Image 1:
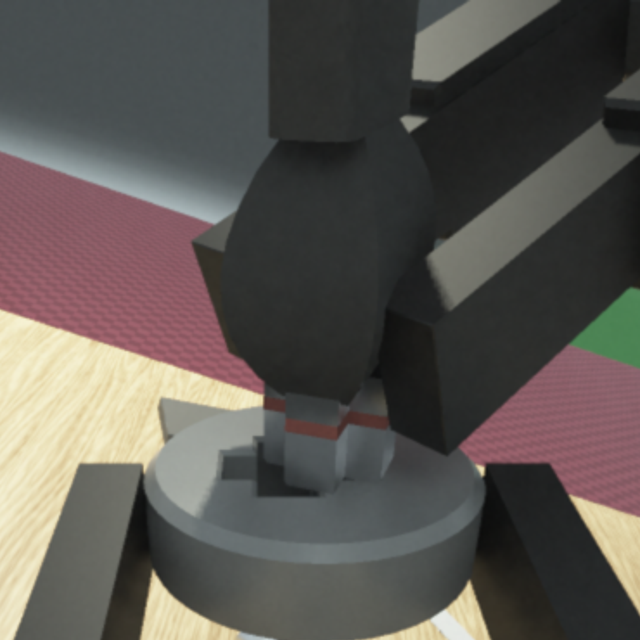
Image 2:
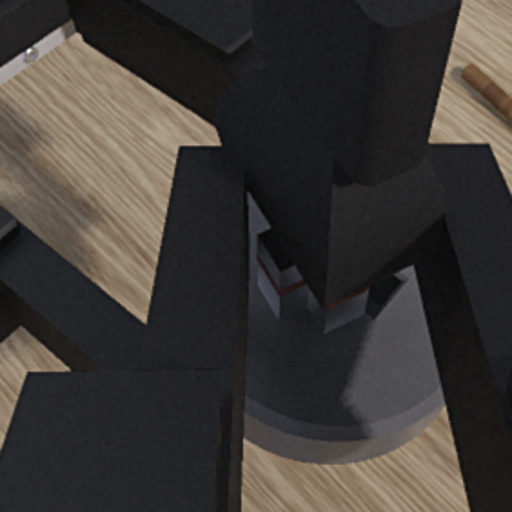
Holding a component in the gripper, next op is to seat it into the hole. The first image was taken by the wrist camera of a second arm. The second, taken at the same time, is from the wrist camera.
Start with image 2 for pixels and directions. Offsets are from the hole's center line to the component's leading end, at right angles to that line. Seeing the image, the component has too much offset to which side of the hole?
The left
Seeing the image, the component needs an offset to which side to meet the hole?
The right
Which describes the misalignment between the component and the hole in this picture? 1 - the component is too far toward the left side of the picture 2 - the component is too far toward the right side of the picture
1
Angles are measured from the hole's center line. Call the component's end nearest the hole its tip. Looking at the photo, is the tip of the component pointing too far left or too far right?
It's pointing too far right.
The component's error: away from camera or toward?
Toward the camera.
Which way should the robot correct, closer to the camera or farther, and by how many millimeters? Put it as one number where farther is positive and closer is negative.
+6.2 mm
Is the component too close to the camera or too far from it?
Too close
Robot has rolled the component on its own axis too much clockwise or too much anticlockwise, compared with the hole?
clockwise
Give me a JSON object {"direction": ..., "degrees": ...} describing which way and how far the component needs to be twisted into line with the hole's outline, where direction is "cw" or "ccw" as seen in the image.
{"direction": "ccw", "degrees": 22.1}
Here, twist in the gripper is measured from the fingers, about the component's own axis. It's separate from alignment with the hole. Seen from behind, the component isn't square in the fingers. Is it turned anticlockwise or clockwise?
anticlockwise
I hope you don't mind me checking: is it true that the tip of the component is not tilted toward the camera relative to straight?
No
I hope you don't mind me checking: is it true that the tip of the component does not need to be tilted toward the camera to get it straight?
Yes
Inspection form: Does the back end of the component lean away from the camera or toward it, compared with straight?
The back end leans 2.0° away from the camera.
